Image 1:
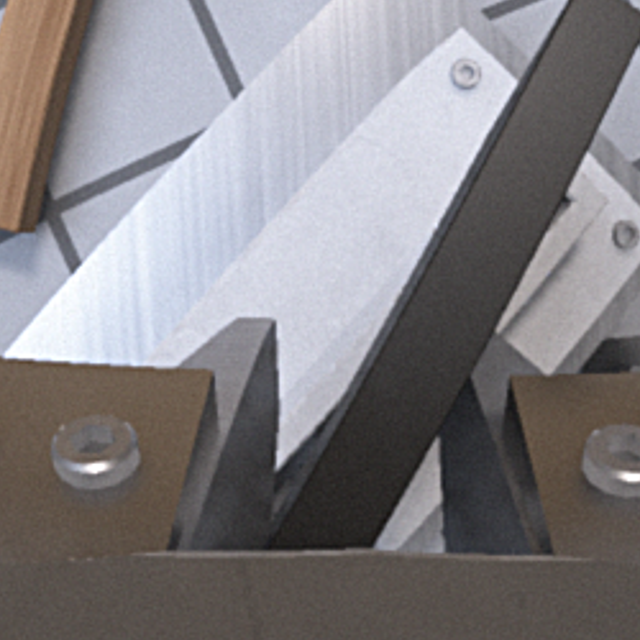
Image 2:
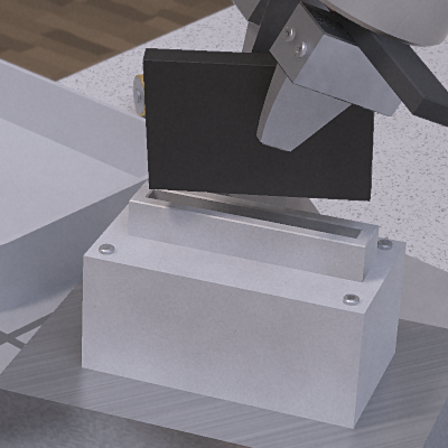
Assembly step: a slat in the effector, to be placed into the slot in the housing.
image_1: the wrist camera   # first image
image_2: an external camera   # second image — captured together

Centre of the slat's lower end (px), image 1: (385, 371)
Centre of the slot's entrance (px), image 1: (407, 363)
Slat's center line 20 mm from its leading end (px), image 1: (392, 377)
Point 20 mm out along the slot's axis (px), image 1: (445, 388)
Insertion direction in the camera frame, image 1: [-0.19, 0.04, 0.98]
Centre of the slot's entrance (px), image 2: (252, 212)
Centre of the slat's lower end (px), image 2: (259, 189)
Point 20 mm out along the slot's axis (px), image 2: (256, 153)
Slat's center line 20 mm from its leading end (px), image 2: (259, 135)
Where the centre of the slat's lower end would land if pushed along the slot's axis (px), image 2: (257, 220)
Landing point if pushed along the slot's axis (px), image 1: (370, 359)
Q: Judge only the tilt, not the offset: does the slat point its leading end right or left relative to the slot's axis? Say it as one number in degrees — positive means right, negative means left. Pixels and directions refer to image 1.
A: 9
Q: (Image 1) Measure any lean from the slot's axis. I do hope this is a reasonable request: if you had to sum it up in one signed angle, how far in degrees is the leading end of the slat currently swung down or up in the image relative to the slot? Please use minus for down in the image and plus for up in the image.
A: -8°
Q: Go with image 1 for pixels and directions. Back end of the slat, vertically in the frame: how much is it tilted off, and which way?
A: 8°, up
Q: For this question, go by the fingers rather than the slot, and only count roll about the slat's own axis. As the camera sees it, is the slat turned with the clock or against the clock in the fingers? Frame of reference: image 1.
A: with
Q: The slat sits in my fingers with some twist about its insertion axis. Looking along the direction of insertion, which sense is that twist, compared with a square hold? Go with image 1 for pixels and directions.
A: Clockwise
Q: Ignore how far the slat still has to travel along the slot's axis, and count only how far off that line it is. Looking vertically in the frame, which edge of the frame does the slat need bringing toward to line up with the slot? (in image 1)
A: The bottom edge
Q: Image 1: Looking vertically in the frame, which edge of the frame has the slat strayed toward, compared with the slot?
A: The top edge
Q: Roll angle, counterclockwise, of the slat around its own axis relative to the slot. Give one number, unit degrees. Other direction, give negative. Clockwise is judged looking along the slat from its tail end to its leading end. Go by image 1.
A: 12
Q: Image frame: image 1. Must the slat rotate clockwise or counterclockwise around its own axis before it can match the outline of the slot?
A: Clockwise
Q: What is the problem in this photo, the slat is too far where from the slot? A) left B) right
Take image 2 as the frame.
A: B
